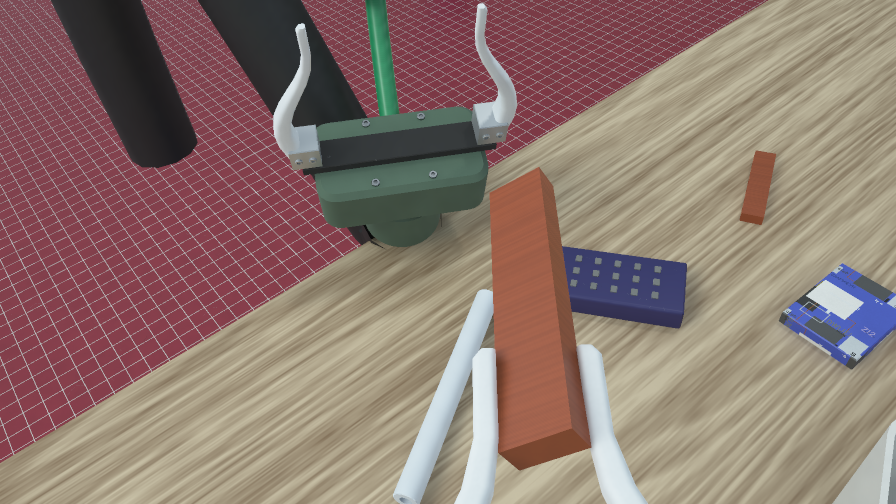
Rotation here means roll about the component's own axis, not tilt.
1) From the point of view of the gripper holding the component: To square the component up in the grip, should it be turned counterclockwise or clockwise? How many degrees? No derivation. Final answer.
Clockwise, 30 degrees
